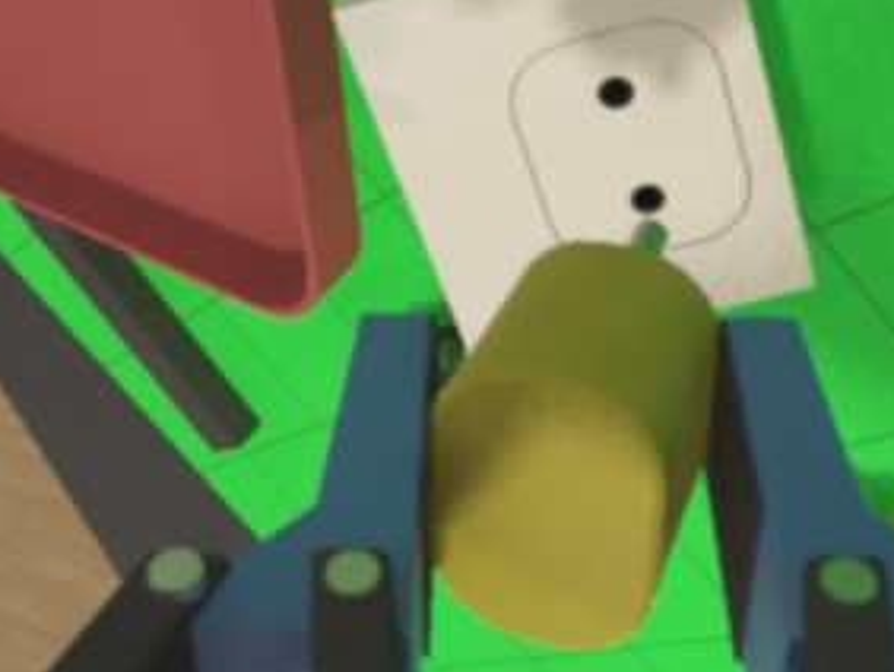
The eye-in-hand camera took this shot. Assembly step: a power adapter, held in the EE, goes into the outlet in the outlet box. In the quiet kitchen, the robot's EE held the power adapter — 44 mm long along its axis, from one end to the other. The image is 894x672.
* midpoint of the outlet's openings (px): x=632, y=147
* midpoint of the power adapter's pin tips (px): x=647, y=299
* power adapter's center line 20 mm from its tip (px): x=603, y=386
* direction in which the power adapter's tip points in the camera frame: [0.36, -0.42, 0.83]
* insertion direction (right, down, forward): [0.05, -0.51, 0.86]
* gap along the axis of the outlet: 40 mm
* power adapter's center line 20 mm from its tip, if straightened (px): x=659, y=403
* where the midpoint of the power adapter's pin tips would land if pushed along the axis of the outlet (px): x=628, y=143
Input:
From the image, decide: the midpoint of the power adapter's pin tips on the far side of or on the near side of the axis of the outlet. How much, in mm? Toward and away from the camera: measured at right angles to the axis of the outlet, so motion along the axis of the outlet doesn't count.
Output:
near side, 1 mm
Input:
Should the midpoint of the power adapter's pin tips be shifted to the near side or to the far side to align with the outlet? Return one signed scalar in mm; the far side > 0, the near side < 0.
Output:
1
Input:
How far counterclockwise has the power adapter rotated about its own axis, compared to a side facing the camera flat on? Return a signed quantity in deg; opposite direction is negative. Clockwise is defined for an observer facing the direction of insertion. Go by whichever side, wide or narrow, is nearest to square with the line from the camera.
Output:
18
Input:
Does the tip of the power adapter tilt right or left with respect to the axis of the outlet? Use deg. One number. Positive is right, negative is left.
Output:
17
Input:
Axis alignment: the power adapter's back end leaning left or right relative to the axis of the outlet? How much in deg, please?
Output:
left, 17°
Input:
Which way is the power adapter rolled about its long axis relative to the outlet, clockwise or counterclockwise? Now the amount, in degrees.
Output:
clockwise, 18°
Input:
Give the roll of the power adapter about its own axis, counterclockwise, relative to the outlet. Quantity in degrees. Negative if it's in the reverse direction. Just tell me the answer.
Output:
-18
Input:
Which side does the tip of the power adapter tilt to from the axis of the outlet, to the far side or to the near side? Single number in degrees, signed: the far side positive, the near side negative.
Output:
7
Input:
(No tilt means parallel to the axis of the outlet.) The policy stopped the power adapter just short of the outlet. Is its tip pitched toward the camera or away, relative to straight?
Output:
Its tip is pitched away from the camera.
